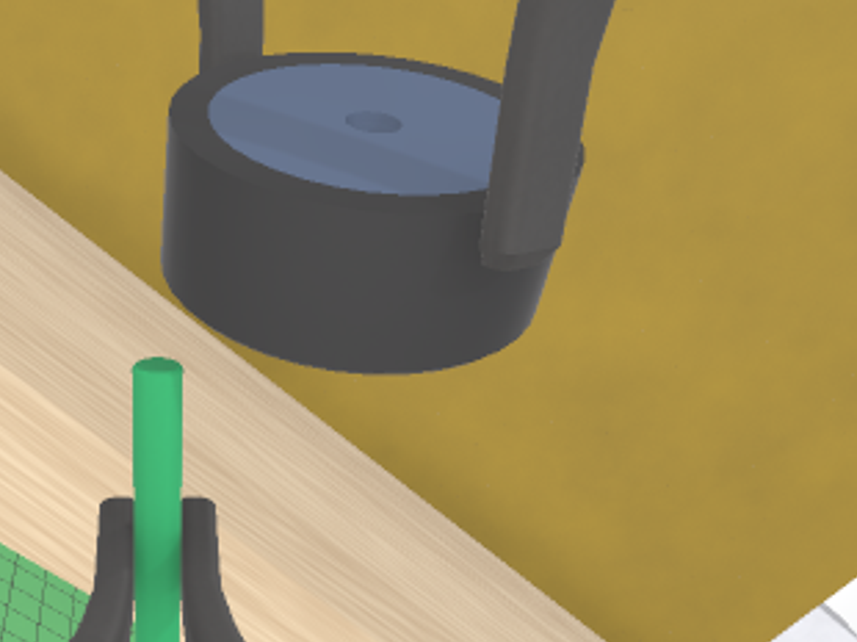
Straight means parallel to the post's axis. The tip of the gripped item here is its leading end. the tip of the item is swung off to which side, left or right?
left
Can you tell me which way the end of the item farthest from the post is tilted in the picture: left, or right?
Right
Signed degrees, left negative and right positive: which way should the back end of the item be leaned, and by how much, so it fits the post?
-4°
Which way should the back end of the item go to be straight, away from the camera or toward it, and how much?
Away from the camera, 13 degrees.
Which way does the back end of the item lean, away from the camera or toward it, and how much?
Toward the camera, 13 degrees.
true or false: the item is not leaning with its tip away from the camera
false
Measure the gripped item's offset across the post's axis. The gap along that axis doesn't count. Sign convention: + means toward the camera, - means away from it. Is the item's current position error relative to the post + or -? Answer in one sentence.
The error is -.
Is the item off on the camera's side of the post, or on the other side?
the other side
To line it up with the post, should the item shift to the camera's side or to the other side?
the camera's side
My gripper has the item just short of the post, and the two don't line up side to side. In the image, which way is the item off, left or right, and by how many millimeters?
Right, 22.0 mm
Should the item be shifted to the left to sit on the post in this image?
Yes
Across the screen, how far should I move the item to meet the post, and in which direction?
22.0 mm to the left
